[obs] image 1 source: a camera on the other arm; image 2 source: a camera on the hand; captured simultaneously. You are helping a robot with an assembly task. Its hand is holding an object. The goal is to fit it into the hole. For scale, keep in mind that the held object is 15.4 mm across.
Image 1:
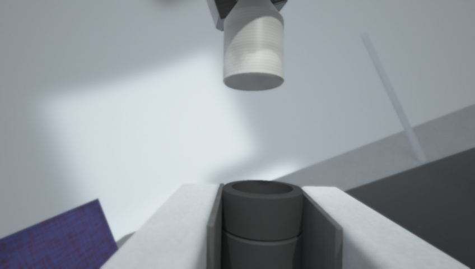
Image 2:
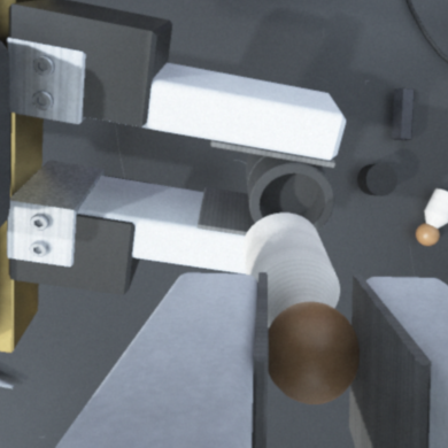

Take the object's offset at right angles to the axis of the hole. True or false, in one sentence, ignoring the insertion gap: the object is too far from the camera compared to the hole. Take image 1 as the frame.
False, it is not too far from the camera.

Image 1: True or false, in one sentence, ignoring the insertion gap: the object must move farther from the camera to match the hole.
True, it must move farther from the camera.

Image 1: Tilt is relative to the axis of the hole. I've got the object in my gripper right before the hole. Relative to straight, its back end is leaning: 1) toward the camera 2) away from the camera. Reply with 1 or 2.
2

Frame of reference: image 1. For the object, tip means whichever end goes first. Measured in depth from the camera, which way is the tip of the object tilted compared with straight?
Toward the camera
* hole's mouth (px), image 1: (262, 186)
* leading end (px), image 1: (253, 84)
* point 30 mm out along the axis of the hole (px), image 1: (263, 80)
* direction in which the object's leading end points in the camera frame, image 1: [-0.01, 1.00, -0.07]
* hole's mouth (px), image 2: (292, 203)
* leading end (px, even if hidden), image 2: (280, 246)
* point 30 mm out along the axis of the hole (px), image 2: (311, 272)
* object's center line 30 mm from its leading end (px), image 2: (314, 360)
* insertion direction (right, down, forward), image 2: [-0.07, -0.38, 0.92]
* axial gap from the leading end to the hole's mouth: 27.3 mm
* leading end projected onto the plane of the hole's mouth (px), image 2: (269, 187)
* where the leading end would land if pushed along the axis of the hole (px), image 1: (251, 192)

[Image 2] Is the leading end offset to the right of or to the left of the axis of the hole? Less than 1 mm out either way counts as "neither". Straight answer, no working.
left

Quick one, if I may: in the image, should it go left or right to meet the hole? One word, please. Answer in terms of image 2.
right

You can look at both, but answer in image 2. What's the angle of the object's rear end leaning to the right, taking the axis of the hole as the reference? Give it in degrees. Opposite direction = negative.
2.7

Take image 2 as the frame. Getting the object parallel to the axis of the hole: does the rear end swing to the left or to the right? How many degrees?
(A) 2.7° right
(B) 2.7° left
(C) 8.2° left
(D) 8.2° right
B
